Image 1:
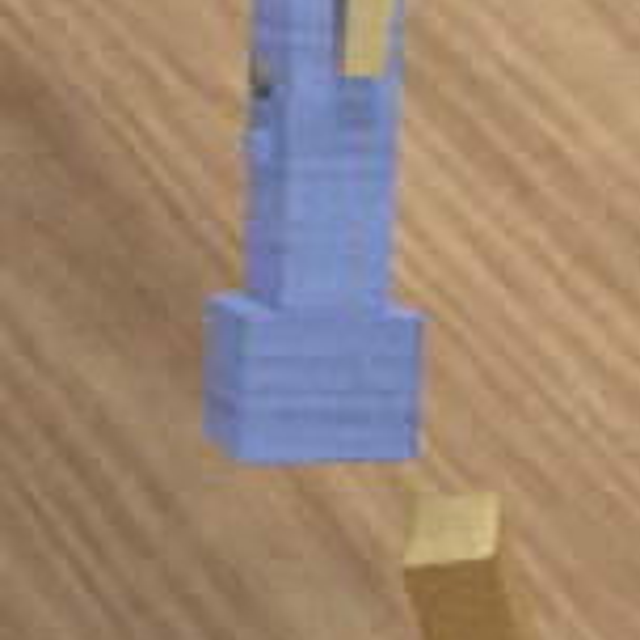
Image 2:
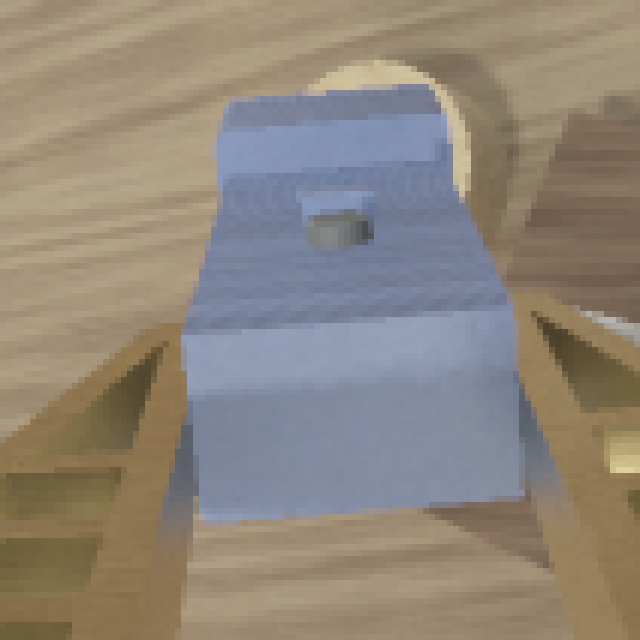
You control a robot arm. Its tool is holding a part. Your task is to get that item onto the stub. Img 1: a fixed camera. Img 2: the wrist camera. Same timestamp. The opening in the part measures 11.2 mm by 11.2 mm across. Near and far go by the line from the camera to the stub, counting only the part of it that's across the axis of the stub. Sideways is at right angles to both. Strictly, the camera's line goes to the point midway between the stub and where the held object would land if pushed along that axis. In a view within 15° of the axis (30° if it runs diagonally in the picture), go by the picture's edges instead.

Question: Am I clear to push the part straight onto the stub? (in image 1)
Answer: Not yet. Swing the part's back end 19° left and 29° towards the camera, pivoting on its leading end. Roll it 24° clockwise, as seen from its back end. Shift the part 11.4 mm right and 7.6 mm towards the camera. Then slide it straight on.

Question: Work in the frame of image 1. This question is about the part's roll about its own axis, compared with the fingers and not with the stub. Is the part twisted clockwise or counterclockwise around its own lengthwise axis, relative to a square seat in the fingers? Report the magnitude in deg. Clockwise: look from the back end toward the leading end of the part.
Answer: 0°
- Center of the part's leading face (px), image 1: (309, 448)
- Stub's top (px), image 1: (445, 516)
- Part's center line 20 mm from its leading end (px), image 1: (315, 264)
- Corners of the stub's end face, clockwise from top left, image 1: (412, 495), (484, 487), (478, 536), (405, 545)
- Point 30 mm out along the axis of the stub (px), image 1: (382, 306)
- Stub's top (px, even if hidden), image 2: (289, 320)
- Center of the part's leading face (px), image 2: (337, 193)
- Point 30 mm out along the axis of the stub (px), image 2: (115, 287)
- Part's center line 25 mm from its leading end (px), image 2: (343, 264)
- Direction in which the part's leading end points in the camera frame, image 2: [0.06, -0.09, 0.99]
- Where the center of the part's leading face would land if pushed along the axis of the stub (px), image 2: (376, 206)
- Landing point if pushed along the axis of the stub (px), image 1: (327, 504)
